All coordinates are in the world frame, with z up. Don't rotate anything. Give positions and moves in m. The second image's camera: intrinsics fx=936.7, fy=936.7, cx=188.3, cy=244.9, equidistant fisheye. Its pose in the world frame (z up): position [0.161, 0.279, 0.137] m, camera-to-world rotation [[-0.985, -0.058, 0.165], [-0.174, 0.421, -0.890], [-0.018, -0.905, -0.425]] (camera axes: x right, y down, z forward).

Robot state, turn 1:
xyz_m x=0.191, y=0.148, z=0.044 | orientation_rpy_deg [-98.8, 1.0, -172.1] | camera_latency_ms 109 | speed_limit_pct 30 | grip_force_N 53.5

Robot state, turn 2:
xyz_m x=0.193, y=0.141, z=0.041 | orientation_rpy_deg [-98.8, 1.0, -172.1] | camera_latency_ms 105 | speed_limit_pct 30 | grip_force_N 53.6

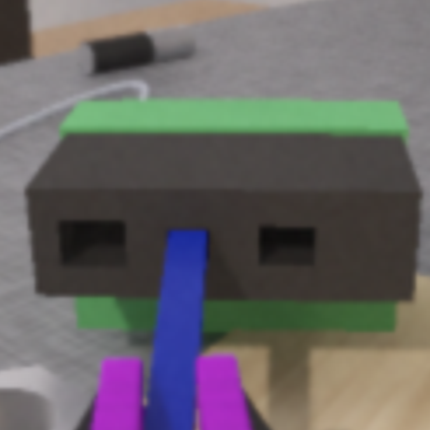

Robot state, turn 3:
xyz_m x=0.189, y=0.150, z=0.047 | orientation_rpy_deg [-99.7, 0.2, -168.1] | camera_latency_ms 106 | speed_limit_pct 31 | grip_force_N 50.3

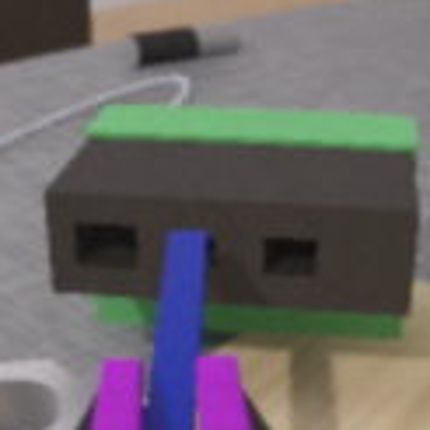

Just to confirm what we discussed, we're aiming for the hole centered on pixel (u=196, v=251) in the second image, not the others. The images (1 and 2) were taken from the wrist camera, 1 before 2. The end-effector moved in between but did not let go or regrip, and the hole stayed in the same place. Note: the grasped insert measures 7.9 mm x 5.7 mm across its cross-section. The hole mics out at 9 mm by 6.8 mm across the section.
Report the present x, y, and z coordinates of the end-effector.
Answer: x=0.189, y=0.150, z=0.047
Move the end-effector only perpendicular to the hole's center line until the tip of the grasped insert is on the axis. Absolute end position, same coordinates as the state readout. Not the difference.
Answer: x=0.189, y=0.150, z=0.039
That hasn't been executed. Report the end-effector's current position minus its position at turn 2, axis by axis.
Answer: x=-0.004, y=0.009, z=0.006
